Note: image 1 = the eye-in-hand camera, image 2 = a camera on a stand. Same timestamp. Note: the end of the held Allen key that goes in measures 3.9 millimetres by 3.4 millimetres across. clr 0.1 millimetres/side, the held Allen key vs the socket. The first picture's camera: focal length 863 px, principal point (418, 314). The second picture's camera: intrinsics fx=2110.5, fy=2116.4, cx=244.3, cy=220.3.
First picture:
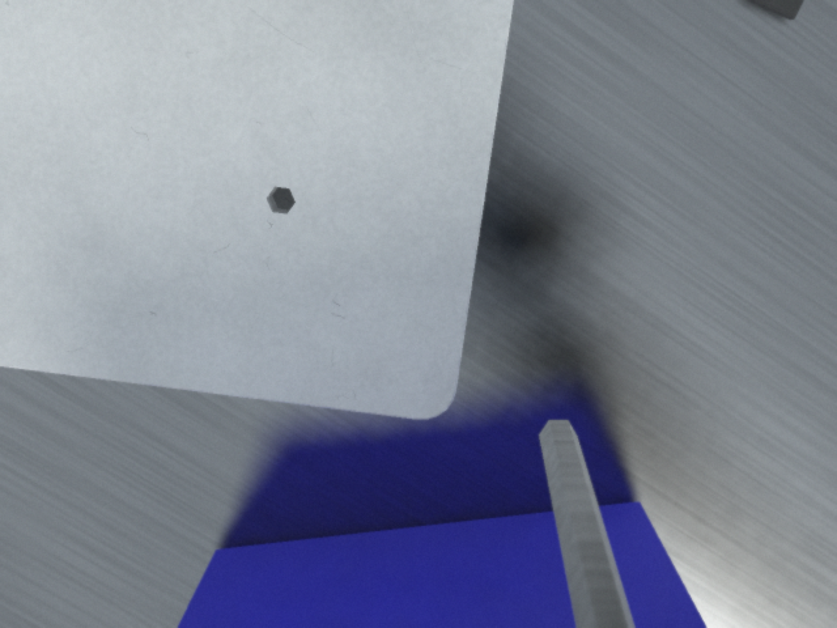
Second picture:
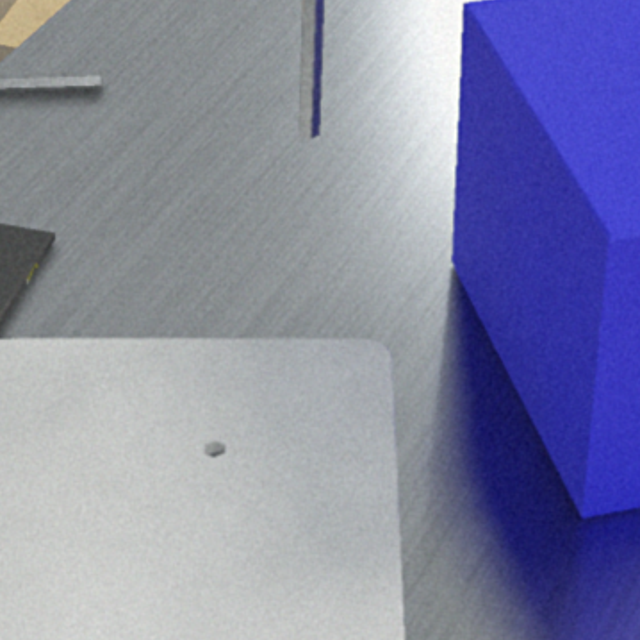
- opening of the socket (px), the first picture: (280, 200)
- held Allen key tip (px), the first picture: (557, 434)
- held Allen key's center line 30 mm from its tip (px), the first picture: (598, 598)
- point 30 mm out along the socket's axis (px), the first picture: (234, 227)
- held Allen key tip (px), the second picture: (309, 133)
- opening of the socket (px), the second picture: (214, 449)
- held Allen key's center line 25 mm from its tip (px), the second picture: (313, 9)
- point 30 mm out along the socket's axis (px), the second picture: (207, 309)
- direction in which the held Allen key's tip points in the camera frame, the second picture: [-0.01, 0.78, 0.63]
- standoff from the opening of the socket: 38.1 mm
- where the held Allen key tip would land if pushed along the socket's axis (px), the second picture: (311, 307)
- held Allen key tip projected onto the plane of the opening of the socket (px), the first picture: (521, 340)

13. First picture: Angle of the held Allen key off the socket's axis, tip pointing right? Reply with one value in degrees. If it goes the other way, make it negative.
2.5

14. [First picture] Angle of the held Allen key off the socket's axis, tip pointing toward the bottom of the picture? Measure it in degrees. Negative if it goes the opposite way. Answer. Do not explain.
-1.6

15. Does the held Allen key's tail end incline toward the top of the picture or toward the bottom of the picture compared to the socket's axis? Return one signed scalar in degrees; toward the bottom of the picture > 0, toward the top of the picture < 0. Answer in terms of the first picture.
1.6

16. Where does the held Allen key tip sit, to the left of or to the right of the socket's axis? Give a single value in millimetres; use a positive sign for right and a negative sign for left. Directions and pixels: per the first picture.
34.8

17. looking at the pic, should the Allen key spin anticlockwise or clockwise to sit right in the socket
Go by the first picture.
clockwise

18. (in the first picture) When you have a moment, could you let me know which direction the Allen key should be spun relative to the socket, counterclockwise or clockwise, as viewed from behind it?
Clockwise

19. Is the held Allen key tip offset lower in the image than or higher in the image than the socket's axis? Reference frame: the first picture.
lower

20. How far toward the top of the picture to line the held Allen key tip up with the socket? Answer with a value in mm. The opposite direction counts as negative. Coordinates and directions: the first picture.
20.6

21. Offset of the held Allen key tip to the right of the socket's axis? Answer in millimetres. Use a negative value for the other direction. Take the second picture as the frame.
17.5

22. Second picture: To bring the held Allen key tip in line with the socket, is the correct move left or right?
left
